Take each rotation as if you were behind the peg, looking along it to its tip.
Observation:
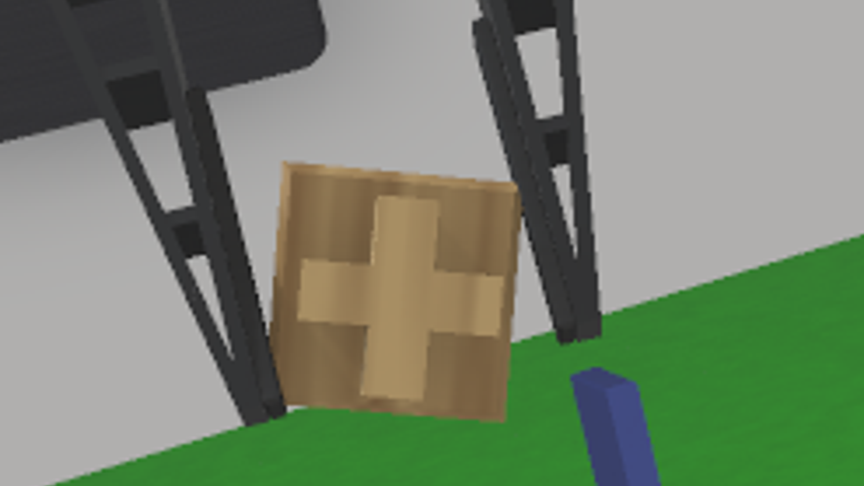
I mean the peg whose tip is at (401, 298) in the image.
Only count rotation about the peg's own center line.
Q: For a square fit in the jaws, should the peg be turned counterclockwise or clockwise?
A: clockwise
